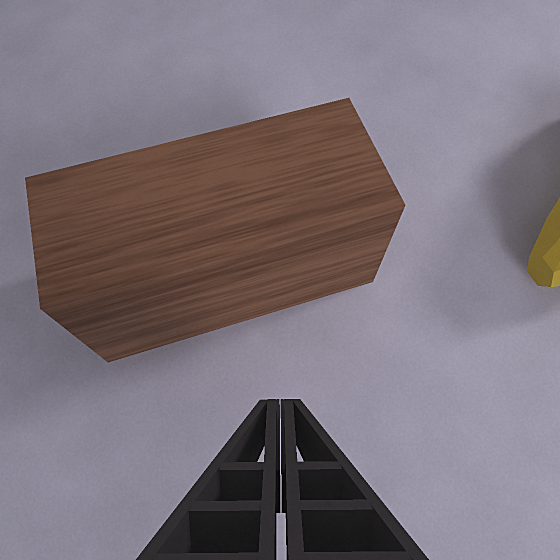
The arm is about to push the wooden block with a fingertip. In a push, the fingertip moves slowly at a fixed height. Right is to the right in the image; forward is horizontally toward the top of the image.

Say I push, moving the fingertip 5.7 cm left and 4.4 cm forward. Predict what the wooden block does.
It slides, and turns clockwise by about 25° (seen from above).

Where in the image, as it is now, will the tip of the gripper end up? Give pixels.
[67, 246]

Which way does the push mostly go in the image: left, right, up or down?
left

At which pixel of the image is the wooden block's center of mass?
[222, 236]

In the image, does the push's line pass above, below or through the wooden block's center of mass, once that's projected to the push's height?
Below it

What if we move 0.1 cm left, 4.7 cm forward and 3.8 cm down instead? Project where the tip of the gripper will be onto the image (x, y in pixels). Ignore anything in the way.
[278, 294]

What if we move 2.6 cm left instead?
[166, 417]
